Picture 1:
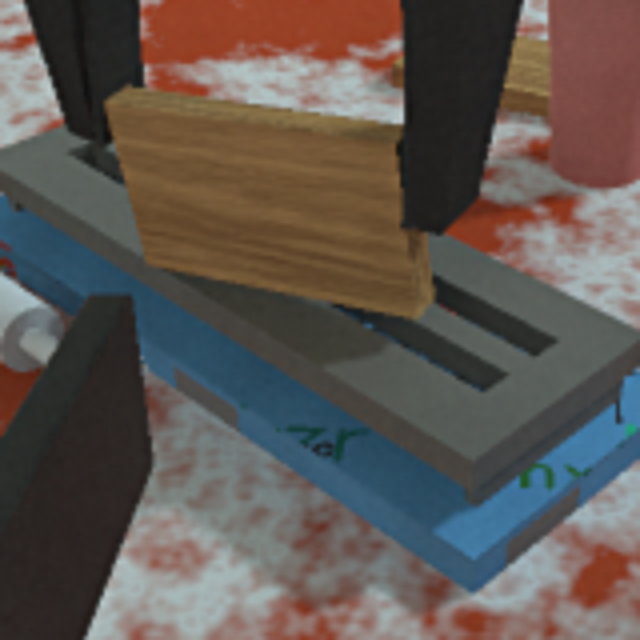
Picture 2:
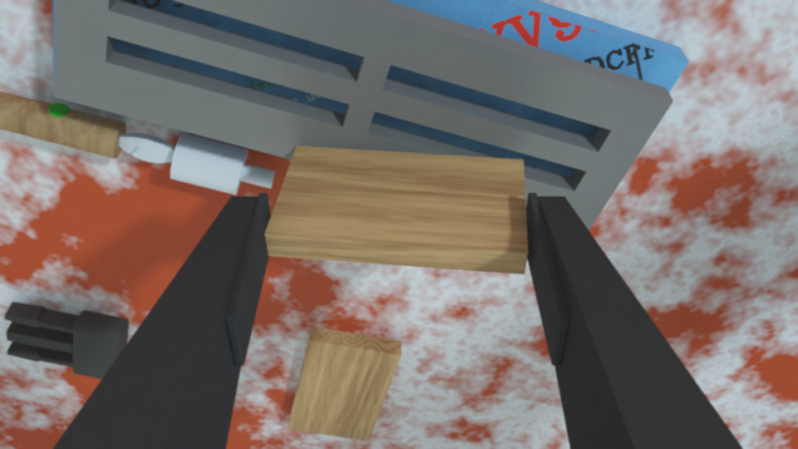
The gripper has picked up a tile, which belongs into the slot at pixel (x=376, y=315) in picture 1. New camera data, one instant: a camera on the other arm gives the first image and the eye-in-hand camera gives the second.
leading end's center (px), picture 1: (285, 282)
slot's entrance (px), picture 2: (478, 153)
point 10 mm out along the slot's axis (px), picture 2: (481, 175)
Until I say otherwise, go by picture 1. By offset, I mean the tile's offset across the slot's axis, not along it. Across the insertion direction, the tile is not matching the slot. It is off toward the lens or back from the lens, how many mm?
Back from the lens, 8.8 mm.
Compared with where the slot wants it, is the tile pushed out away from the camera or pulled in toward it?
Pushed out
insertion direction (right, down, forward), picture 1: [-0.01, 0.81, 0.58]
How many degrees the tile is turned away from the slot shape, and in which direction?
18° counterclockwise
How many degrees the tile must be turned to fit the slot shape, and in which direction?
18° clockwise
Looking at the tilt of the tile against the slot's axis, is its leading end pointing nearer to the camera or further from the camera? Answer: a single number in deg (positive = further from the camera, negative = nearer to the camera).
-1
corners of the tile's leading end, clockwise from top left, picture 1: (147, 265), (167, 248), (434, 300), (417, 320)
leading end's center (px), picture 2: (408, 162)
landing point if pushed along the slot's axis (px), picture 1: (286, 294)
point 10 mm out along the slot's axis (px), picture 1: (374, 271)
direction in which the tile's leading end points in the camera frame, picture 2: [0.10, -0.66, 0.74]
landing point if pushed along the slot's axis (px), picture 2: (408, 156)
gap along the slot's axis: 0.0028 m
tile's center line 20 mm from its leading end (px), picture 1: (267, 190)
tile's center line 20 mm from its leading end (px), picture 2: (401, 211)
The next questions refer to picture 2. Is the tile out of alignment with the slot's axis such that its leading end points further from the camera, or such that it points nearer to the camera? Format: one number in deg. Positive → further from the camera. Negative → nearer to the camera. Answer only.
-1
